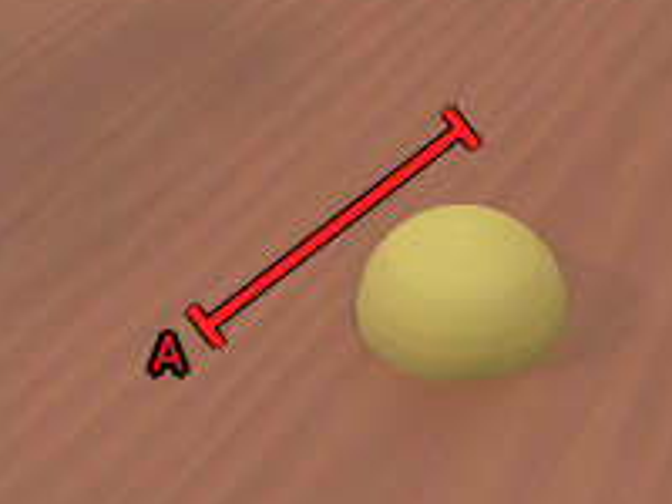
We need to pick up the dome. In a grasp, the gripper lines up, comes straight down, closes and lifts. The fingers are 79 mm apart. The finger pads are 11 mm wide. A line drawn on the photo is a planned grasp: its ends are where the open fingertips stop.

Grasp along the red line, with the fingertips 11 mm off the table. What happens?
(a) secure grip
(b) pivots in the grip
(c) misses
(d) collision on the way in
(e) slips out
c
